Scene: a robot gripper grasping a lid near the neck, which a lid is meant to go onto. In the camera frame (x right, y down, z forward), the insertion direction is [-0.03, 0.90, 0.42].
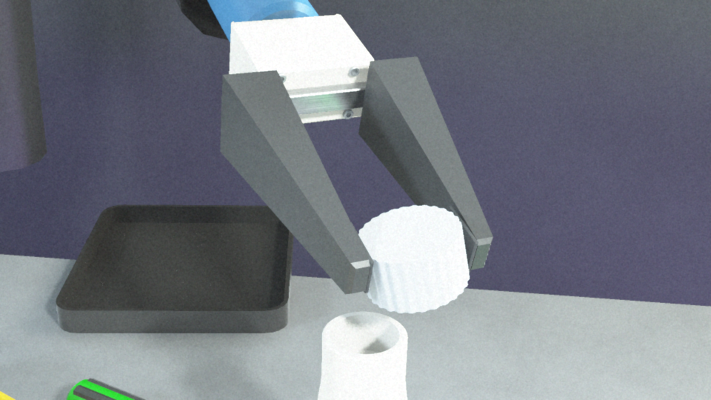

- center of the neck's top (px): [364, 333]
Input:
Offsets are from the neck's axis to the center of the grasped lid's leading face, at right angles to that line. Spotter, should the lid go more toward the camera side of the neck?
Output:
Yes
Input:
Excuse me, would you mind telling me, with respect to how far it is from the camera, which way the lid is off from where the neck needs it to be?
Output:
Too far from the camera
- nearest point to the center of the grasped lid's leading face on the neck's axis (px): [366, 288]
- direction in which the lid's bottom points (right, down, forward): [0.19, 0.86, 0.48]
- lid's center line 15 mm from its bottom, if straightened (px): [419, 245]
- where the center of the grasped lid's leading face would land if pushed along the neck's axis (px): [414, 325]
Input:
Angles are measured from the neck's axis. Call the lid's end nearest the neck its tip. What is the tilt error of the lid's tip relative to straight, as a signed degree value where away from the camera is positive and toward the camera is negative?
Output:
+5°
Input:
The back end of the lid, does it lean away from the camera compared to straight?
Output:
No
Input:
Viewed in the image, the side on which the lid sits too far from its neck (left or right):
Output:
Right
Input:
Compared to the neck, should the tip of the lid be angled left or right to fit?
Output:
Left.
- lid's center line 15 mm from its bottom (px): [410, 247]
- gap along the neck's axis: 19 mm
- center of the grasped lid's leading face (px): [417, 281]
